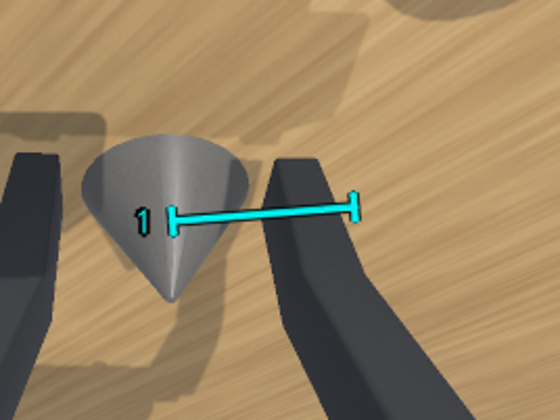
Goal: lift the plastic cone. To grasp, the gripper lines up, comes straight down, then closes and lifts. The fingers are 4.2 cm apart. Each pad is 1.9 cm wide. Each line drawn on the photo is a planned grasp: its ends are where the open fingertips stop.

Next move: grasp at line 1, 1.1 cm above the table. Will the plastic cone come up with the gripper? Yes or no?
No
